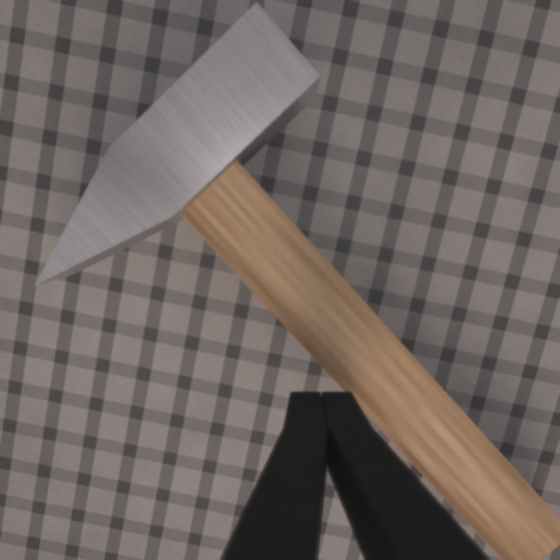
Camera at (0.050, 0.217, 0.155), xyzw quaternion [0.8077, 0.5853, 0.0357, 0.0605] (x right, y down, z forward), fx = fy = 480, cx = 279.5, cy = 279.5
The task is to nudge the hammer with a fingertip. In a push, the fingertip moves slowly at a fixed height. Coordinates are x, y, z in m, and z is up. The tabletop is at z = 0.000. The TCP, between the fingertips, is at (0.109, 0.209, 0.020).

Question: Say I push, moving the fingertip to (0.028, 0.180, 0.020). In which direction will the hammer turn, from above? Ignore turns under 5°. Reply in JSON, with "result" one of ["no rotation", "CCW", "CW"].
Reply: {"result": "CW"}

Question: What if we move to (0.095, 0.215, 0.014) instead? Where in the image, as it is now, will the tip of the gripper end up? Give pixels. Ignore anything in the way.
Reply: (327, 356)
